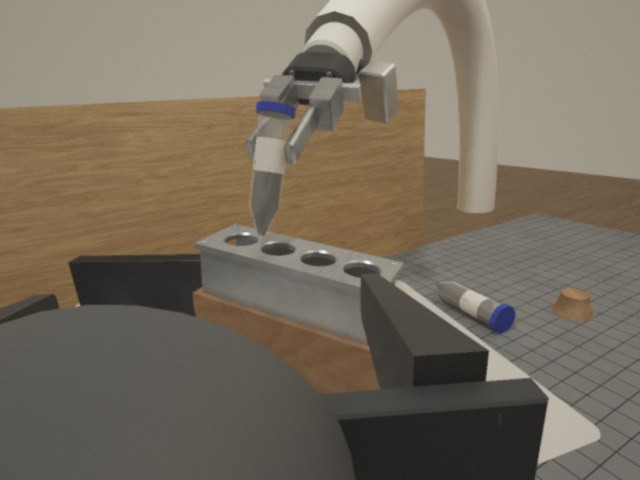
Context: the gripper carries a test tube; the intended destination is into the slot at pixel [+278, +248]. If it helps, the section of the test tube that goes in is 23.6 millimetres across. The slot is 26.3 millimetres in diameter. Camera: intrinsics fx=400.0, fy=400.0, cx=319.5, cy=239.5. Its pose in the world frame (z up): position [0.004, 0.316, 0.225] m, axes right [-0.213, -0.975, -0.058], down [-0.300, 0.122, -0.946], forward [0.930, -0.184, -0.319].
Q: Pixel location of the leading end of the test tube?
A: [261, 235]
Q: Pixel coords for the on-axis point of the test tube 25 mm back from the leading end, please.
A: [265, 202]
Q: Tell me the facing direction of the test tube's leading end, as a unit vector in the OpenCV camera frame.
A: [-0.13, 0.99, 0.10]
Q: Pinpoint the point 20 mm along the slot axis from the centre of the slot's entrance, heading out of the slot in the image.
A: [278, 223]
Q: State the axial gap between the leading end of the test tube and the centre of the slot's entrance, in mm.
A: 8
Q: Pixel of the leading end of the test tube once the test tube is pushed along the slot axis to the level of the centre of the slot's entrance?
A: [261, 244]
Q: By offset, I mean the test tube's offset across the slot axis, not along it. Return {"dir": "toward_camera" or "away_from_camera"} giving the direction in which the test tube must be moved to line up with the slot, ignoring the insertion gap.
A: {"dir": "toward_camera"}
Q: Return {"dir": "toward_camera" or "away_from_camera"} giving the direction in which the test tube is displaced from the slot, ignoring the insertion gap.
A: {"dir": "away_from_camera"}
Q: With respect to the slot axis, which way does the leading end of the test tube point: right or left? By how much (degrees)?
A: 6 degrees left
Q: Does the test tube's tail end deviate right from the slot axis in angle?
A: yes
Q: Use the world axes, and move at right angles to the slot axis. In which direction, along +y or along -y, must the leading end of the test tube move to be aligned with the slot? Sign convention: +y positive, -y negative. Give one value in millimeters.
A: -12
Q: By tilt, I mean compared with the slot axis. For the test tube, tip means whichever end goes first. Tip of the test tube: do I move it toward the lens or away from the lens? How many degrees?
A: Away from the lens, 15°
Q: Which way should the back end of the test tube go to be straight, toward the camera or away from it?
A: Toward the camera, by 15°.
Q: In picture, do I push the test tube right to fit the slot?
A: Yes
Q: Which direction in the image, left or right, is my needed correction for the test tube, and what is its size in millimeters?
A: Right, 13 mm
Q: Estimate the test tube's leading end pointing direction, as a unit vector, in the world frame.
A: [-0.18, 0.23, -0.96]
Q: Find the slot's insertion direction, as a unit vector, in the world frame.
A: [0.08, 0.10, -0.99]
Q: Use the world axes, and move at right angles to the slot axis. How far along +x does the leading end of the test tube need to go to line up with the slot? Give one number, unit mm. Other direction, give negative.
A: -8
